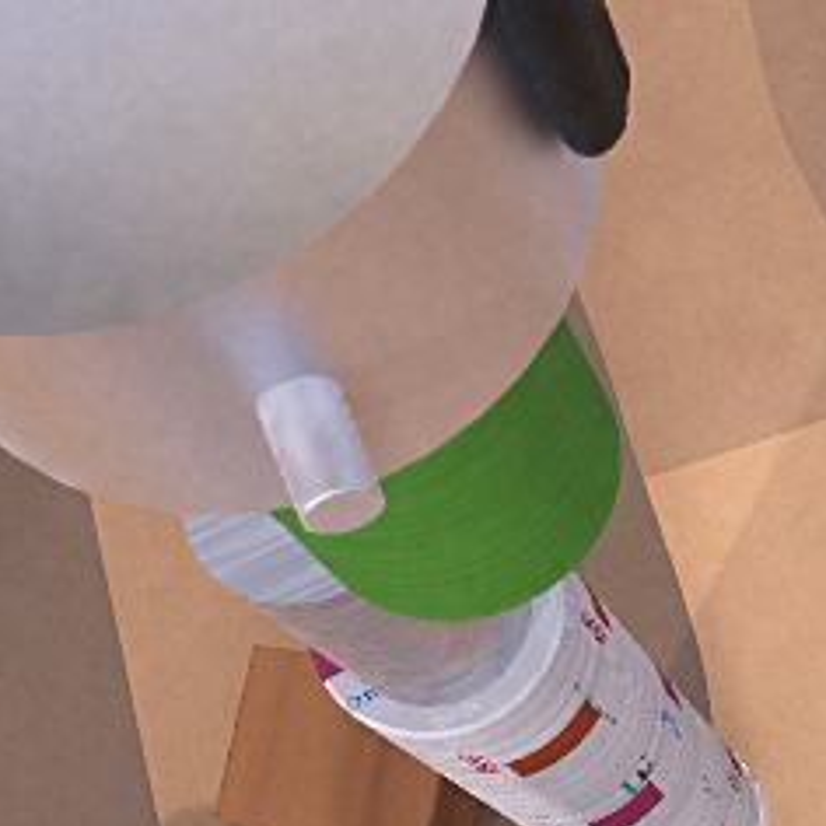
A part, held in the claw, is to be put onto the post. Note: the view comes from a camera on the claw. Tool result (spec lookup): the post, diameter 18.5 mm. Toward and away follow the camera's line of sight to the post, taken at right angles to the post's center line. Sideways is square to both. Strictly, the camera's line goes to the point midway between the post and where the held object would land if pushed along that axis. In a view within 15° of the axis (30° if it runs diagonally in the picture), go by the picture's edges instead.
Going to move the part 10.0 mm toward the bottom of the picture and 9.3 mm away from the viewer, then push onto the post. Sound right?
No. Swing the part's back end 3 degrees toward the bottom of the picture, pivoting on its leading end. Then make that move, and slide it straight on.
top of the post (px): (297, 491)
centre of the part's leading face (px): (460, 468)
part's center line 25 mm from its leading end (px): (336, 301)
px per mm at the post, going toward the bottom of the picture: 12.9
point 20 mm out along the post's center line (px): (169, 379)
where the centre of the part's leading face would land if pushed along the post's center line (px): (469, 479)
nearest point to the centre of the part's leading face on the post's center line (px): (285, 480)
